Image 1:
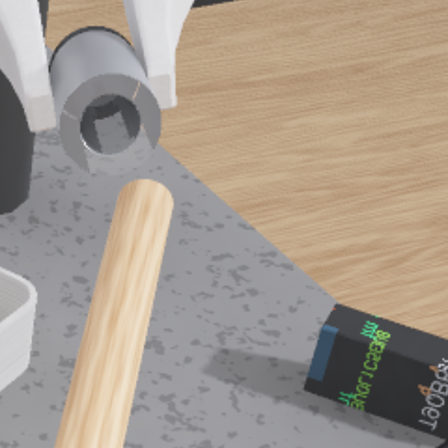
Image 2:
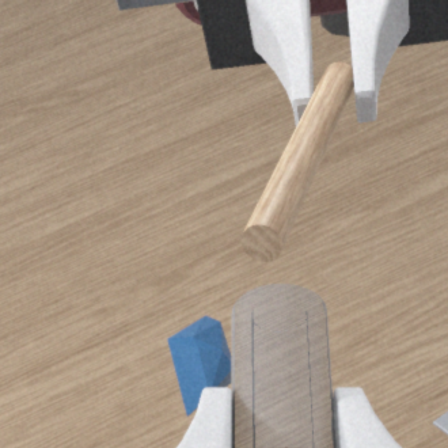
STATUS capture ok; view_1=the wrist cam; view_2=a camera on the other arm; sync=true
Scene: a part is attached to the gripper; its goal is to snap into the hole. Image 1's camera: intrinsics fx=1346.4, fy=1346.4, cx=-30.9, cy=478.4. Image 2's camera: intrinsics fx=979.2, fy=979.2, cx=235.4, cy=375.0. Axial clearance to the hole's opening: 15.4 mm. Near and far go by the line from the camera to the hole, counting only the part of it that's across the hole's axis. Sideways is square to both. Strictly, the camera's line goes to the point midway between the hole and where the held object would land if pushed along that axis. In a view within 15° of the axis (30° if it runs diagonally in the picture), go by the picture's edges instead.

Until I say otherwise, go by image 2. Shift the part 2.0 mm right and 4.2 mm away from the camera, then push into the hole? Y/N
No. That move goes the wrong way. Swing the part's rear end 15° left and 16° towards the camera, pivoting on its leading end. Shift the part 2.0 mm right and 4.2 mm towards the camera. Then slide it straight in.
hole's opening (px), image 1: (110, 125)
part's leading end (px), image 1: (145, 202)
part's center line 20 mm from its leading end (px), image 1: (116, 326)
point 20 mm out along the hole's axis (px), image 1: (127, 180)
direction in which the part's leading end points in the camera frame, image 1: [0.22, -0.72, 0.65]
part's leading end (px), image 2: (261, 243)
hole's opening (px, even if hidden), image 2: (279, 313)
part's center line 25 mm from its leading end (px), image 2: (302, 158)
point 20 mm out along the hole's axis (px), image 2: (275, 196)
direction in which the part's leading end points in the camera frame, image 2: [-0.27, 0.62, -0.73]
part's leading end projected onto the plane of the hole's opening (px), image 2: (263, 334)
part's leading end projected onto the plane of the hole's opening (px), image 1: (130, 159)

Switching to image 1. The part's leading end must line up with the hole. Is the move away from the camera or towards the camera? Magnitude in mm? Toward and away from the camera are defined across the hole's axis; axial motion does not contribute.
4.5 mm towards

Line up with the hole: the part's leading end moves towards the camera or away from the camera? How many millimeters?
4.5 mm towards

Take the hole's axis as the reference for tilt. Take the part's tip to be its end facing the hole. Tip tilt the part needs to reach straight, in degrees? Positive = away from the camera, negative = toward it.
+12°

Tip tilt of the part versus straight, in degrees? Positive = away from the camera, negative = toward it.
-12°

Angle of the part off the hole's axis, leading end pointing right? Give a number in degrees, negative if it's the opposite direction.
+18
